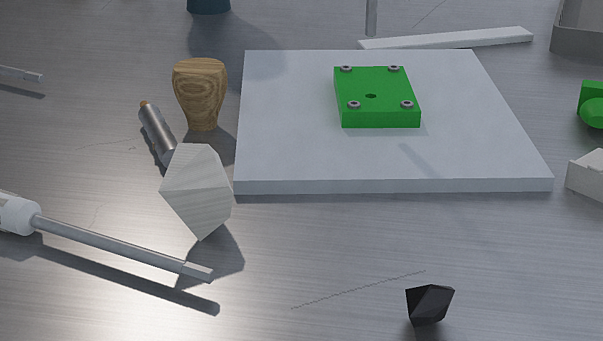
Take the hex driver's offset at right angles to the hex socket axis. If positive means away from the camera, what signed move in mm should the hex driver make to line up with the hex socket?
-3.2 mm

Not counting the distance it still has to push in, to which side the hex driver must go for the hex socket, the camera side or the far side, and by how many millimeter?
To the camera side, 3.2 mm.

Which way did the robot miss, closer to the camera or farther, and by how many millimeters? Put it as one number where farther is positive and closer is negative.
+3.2 mm

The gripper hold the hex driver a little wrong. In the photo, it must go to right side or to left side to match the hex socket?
Right side

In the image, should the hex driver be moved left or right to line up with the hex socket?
Right
